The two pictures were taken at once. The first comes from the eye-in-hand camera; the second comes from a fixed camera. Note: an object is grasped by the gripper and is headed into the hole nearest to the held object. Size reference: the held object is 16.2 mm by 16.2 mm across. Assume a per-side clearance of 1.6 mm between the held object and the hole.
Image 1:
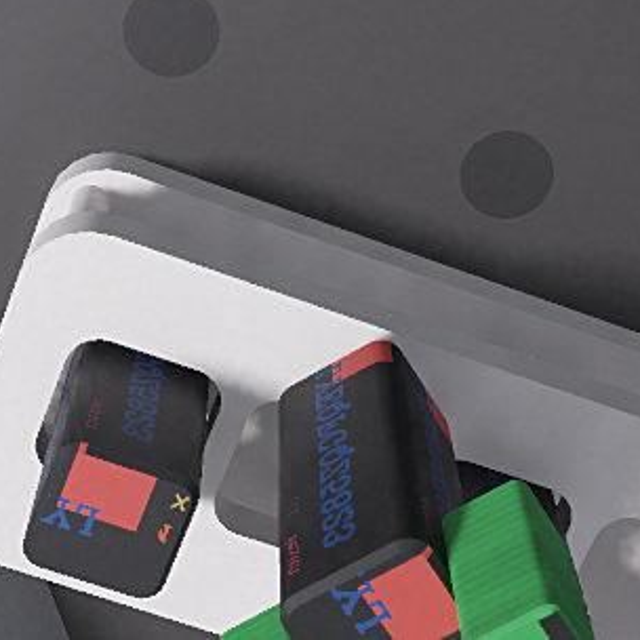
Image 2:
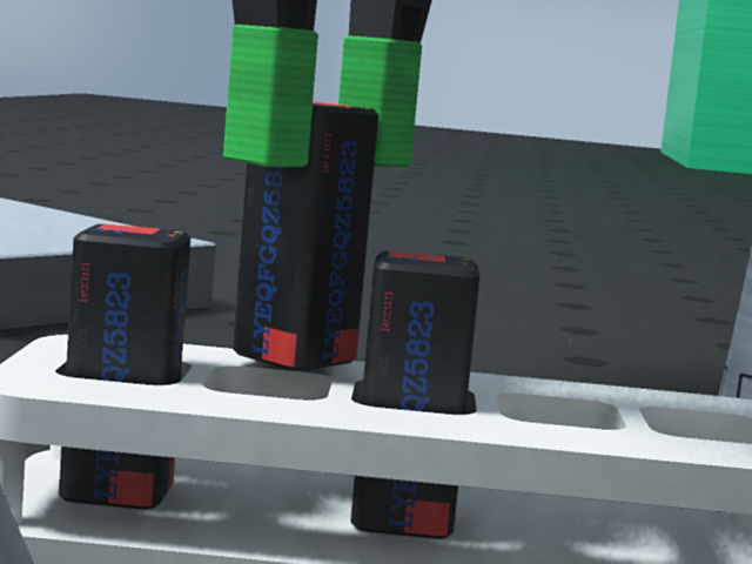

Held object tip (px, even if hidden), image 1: (363, 413)
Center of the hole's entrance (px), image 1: (305, 482)
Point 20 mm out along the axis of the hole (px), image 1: (309, 581)
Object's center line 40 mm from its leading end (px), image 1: (386, 624)
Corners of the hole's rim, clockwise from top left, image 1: (259, 390), (409, 441), (350, 571), (203, 523)
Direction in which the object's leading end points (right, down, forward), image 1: [-0.01, -0.29, 0.96]
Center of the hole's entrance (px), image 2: (269, 382)
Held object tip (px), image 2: (294, 358)
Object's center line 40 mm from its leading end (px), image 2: (314, 115)
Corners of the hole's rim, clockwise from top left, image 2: (217, 363), (334, 375), (326, 402), (198, 390)
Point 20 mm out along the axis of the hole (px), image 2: (279, 256)
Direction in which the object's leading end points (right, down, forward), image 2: [-0.09, 0.98, 0.15]
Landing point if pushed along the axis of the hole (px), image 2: (293, 368)
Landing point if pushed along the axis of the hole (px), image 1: (363, 406)
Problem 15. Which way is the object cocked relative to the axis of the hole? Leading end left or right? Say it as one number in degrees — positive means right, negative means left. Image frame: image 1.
0
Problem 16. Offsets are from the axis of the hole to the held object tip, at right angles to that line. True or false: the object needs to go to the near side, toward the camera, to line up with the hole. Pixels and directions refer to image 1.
False
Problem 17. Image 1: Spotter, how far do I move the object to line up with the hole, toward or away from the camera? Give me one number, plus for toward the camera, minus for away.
-9.8 mm
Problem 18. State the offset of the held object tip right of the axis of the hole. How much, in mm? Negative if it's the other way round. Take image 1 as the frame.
7.5
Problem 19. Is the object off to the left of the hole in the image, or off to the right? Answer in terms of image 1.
It's off to the right.
